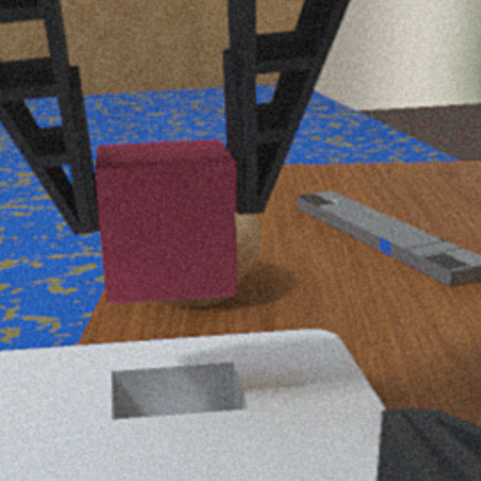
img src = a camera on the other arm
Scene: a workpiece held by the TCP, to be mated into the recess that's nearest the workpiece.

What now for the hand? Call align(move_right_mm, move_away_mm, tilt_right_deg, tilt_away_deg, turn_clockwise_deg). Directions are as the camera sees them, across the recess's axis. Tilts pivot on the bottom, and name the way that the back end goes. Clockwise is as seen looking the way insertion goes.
align(0.8, -1.1, 0, 0, 0)
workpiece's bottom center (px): [168, 284]
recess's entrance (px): [176, 389]
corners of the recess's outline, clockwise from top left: [111, 371], [233, 361], [249, 409], [111, 420]
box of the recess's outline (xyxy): [111, 361, 249, 420]
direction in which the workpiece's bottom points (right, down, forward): [0.03, 0.90, 0.43]
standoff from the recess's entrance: 29.6 mm
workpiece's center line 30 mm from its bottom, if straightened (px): [162, 165]
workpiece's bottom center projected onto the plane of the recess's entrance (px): [173, 387]
